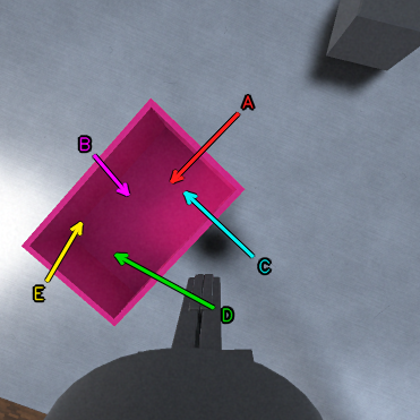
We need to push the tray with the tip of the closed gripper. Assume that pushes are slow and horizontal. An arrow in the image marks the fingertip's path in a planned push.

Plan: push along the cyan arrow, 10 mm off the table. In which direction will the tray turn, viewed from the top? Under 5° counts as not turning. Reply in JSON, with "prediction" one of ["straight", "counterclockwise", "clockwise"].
{"prediction": "counterclockwise"}
